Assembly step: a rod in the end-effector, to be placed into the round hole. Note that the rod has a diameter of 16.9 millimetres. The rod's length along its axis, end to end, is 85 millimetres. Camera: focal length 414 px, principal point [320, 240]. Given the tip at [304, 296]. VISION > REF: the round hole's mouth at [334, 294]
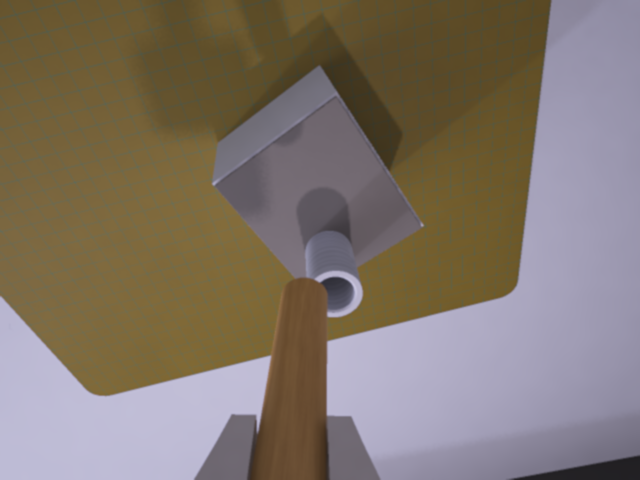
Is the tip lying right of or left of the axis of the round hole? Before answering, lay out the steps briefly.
Tip at [304, 296], round hole at [334, 294]
Gap along the axis ≈ 31.9 mm
Pushed straight in, it lands at [303, 254]
Its miss has a component of 27.7 px left
Scale that way ≈ 2.24 px/mm
Offset = 27.7 / 2.24 = 12.4 mm
Answer: Left
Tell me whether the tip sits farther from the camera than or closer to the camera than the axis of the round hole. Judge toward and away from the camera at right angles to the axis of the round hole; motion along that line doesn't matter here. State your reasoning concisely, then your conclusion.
Tip at [304, 296], round hole at [334, 294]
Gap along the axis ≈ 31.9 mm
Pushed straight in, it lands at [303, 254]
Its miss has a component of 43.0 px closer to the camera
Scale that way ≈ 1.9 px/mm
Offset = 43.0 / 1.9 = 22.6 mm
Answer: Closer
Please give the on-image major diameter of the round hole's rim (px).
40 px
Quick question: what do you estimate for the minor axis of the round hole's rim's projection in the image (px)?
33 px
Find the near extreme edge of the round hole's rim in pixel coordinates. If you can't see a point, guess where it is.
[333, 277]
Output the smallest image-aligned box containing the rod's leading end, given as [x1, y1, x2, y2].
[281, 277, 327, 314]
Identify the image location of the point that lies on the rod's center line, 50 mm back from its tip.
[294, 412]
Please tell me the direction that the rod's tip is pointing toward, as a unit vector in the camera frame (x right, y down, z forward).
[0.02, -0.48, 0.88]
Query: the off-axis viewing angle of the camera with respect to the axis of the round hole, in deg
35°
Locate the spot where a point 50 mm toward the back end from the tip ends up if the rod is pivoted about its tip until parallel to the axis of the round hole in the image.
[307, 407]
